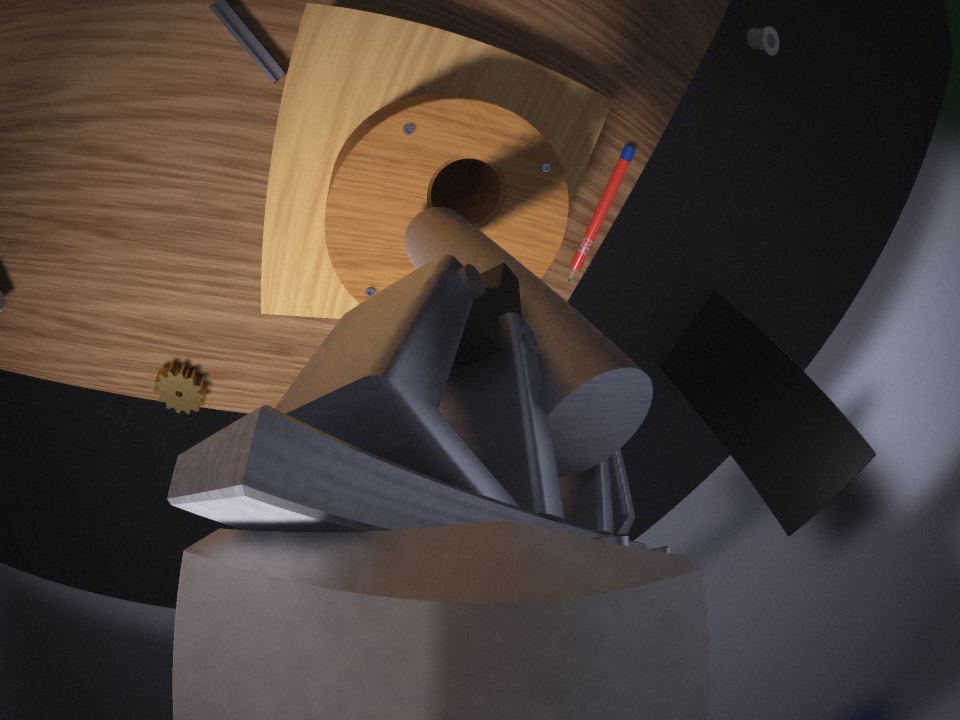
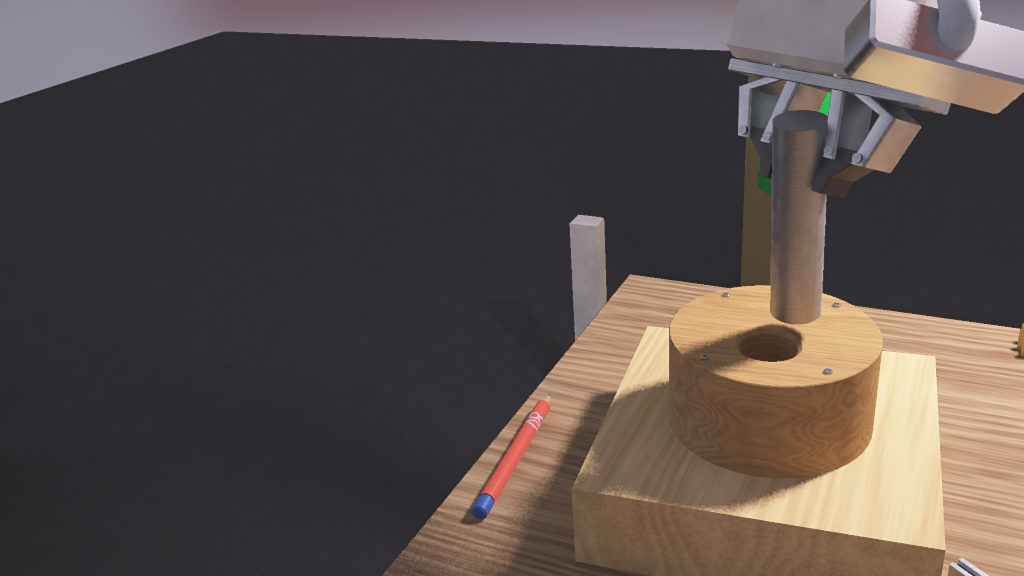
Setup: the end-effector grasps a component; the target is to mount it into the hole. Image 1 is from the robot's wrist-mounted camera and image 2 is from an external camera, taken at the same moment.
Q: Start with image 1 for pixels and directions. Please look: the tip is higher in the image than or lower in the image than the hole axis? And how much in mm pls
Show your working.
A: Tip at (436, 238), hole at (467, 194)
Gap along the axis ≈ 11.8 mm
Pushed straight in, it lands at (430, 227)
Its miss has a component of 28.8 px toward the bottom of the picture
Scale that way ≈ 2.27 px/mm
Offset = 28.8 / 2.27 = 12.7 mm
Answer: 12.7 mm lower

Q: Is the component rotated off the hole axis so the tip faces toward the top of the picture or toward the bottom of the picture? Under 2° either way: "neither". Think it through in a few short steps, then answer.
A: Tip at (436, 238)
50 mm back along its center line: (483, 292)
If it were straight, that would be at (474, 307)
The difference has a component of 13.0 px toward the top of the picture
At about 3.03 px/mm, that's 13.0 / 3.03 = 4.3 mm
Its back end leans asin(4.3 / 50) = 5° that way, so its tip points toward the bottom of the picture
Answer: down

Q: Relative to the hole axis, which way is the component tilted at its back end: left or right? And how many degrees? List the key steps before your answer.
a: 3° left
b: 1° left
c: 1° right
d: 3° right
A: Tip at (436, 238)
50 mm back along its center line: (483, 292)
If it were straight, that would be at (474, 307)
The difference has a component of 9.6 px right
At about 3.51 px/mm, that's 9.6 / 3.51 = 2.7 mm
Its back end leans asin(2.7 / 50) = 3° that way, so its tip points left
Answer: d

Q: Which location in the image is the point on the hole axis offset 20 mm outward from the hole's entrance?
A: (483, 209)

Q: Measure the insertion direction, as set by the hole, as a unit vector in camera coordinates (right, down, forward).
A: [-0.30, -0.64, 0.71]

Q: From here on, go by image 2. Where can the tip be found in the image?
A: (795, 310)

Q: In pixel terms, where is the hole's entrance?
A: (768, 344)

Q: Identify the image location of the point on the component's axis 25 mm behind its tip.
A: (796, 268)

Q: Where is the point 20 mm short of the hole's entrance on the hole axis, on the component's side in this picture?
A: (770, 309)

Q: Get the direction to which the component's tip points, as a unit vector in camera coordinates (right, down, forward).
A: [0.12, 0.85, 0.51]

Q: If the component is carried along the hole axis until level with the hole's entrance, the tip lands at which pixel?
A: (794, 330)
